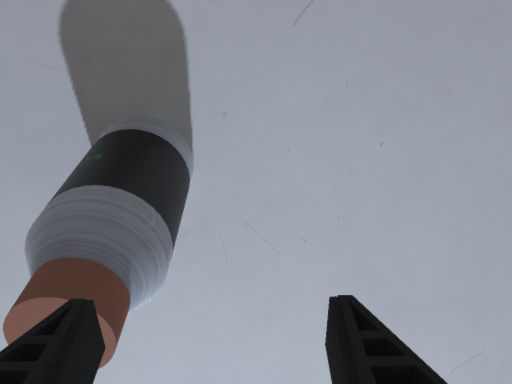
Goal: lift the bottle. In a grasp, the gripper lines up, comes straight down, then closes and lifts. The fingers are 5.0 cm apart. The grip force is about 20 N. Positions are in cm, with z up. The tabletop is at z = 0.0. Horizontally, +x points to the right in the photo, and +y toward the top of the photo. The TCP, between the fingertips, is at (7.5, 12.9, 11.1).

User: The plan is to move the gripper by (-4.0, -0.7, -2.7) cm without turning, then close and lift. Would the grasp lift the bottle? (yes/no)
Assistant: yes

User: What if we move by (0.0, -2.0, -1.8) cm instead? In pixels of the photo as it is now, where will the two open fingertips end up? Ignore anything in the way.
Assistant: (132, 326) and (312, 323)

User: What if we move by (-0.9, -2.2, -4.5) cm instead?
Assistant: (125, 269) and (276, 266)
